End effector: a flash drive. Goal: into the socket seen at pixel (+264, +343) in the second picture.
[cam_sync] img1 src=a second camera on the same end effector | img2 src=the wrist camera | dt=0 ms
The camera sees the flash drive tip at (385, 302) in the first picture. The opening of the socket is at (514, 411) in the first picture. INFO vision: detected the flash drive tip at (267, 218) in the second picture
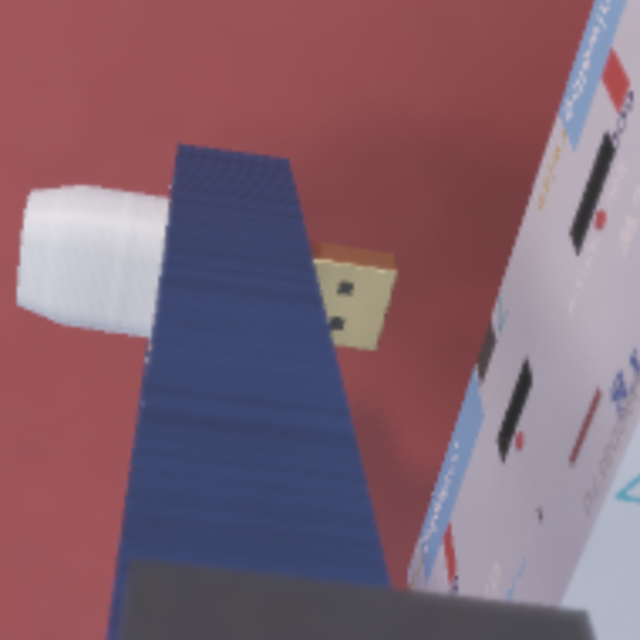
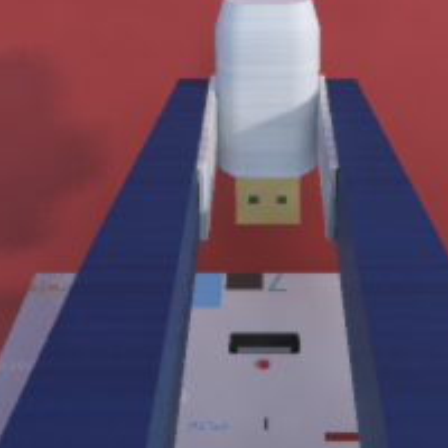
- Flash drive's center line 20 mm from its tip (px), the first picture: (226, 278)
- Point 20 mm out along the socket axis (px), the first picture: (341, 385)
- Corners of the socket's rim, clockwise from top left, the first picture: (526, 353), (533, 381), (502, 467), (496, 438)
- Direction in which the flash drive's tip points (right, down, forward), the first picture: [0.99, 0.15, 0.04]
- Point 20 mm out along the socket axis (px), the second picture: (264, 247)
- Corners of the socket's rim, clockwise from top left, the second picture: (229, 332), (299, 332), (300, 353), (228, 353)
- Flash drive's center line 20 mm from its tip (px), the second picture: (267, 125)
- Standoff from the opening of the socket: 13.8 mm
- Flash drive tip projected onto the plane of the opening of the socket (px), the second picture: (267, 278)
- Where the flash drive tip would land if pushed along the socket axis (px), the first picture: (494, 319)

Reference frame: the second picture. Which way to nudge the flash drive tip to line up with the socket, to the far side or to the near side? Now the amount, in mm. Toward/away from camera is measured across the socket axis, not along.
Near side, 17.7 mm

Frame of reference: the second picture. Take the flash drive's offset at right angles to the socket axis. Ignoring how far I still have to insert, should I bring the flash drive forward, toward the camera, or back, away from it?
I should bring it forward.

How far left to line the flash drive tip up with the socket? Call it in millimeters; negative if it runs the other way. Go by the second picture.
0.6

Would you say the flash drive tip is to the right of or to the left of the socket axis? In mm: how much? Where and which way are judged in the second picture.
Right, 0.6 mm

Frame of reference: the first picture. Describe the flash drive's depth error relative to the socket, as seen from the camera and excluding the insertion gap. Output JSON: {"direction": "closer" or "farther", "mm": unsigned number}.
{"direction": "farther", "mm": 14.3}

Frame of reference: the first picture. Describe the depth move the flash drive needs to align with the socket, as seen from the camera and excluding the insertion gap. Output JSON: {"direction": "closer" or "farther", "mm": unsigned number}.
{"direction": "closer", "mm": 14.3}
